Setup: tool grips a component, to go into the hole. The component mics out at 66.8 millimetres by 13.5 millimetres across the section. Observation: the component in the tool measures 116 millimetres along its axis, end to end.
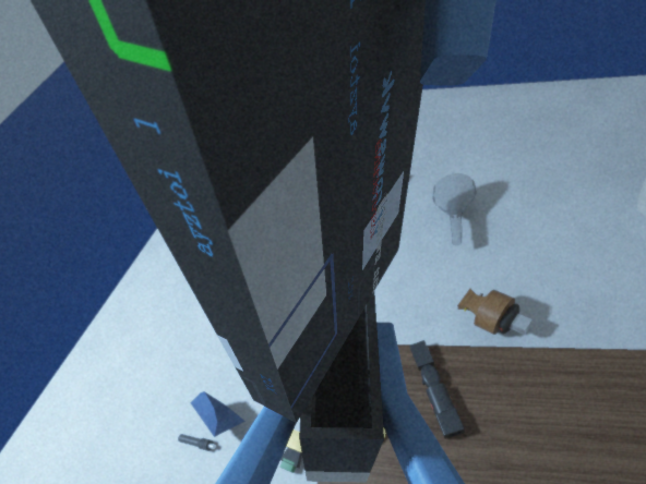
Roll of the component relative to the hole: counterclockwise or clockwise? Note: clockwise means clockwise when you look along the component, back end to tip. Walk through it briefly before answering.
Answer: Across its tip, its midline runs from [314, 308] to [354, 325]
Matched to the hole, that would run from [311, 317] to [356, 316]
So it's rolled about 28° clockwise
Answer: clockwise
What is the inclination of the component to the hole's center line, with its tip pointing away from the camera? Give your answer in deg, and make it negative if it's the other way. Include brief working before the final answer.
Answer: If it were straight, the component would be seen about 34° from end-on
It's seen about 33° from end-on
Its back end leans 34 - 33 = 1° toward the camera, so its tip points away from the camera
Answer: 1
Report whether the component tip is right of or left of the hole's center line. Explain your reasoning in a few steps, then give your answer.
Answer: Tip at [334, 317], hole at [340, 318]
Gap along the axis ≈ 3.7 mm
Pushed straight in, it lands at [333, 323]
Its miss has a component of 6.9 px left
Scale that way ≈ 3.23 px/mm
Offset = 6.9 / 3.23 = 2.1 mm
Answer: left
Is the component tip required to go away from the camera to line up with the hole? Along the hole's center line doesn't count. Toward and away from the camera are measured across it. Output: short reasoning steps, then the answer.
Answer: Tip at [334, 317], hole at [340, 318]
Gap along the axis ≈ 3.7 mm
Pushed straight in, it lands at [333, 323]
Its miss has a component of 5.6 px toward the camera
Scale that way ≈ 2.69 px/mm
Offset = 5.6 / 2.69 = 2.1 mm
Answer: yes
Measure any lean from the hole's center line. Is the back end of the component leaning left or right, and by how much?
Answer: Left, 3°
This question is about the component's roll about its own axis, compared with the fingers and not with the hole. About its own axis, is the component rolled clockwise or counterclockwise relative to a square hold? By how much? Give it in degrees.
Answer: 28 degrees clockwise
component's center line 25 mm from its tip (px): [330, 262]
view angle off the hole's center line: 34 degrees
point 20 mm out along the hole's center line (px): [343, 277]
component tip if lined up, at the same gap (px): [341, 311]
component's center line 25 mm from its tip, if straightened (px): [336, 261]
